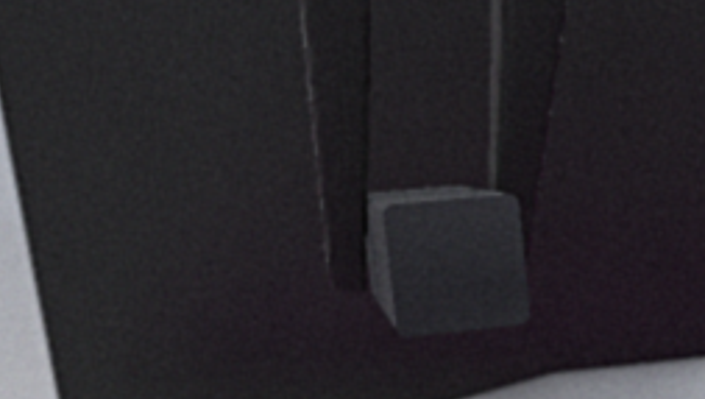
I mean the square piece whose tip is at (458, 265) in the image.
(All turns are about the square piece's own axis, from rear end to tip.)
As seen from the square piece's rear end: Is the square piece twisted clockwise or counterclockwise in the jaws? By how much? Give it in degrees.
clockwise, 7 degrees

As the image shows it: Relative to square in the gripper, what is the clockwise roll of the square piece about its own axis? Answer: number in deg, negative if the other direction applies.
-7
